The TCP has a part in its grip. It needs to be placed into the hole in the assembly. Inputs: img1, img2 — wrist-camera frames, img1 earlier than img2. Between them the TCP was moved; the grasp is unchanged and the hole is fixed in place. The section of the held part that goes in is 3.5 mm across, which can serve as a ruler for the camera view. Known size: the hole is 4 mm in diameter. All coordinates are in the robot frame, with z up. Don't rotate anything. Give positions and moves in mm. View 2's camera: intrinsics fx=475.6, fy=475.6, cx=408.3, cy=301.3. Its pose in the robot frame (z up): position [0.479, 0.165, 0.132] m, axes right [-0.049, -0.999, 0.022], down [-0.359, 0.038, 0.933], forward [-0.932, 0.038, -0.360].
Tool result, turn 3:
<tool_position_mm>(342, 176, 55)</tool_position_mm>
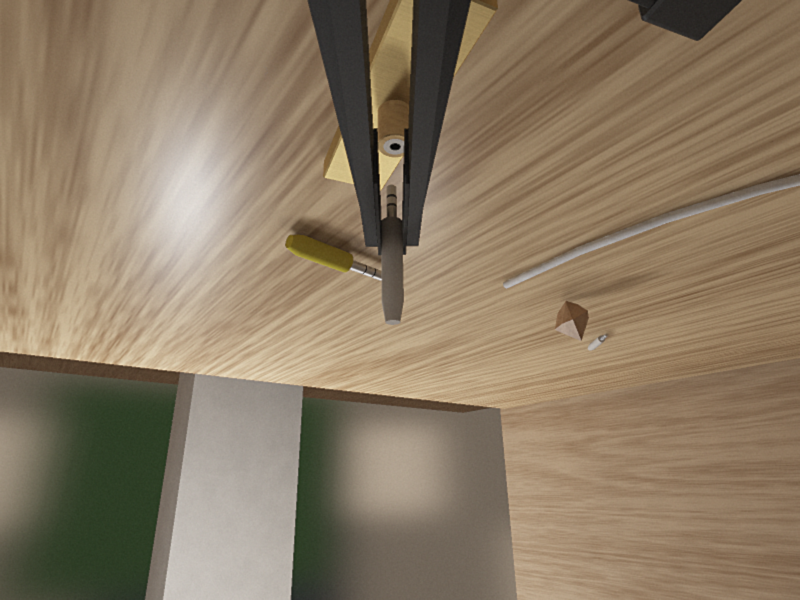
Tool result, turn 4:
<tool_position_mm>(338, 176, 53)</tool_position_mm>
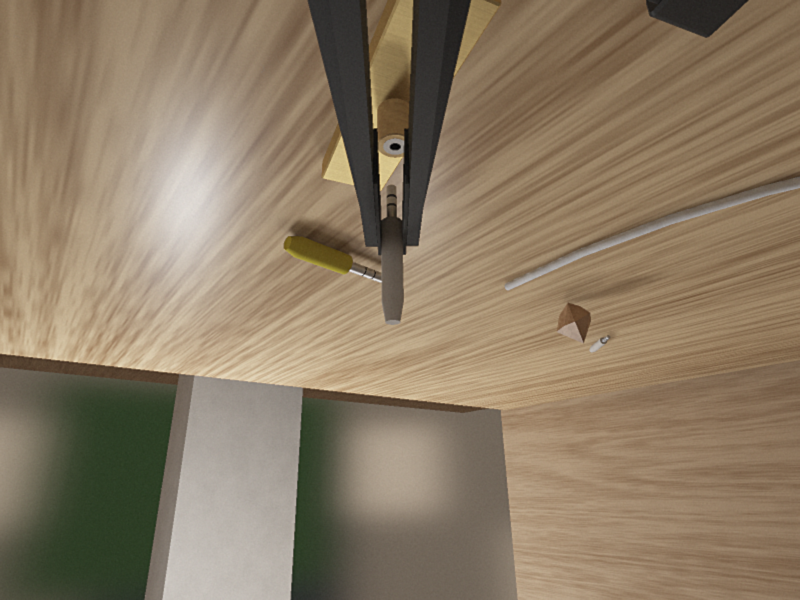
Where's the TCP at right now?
(338, 176, 53)
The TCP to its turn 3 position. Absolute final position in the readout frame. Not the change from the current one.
(342, 176, 55)
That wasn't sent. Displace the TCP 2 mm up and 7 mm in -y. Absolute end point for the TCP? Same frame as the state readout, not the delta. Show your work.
Now at (338, 176, 53)
Move by (0, -7, 2)
x: 338 + 0 = 338
y: 176 - 7 = 169
z: 53 + 2 = 55
Answer: (338, 169, 55)
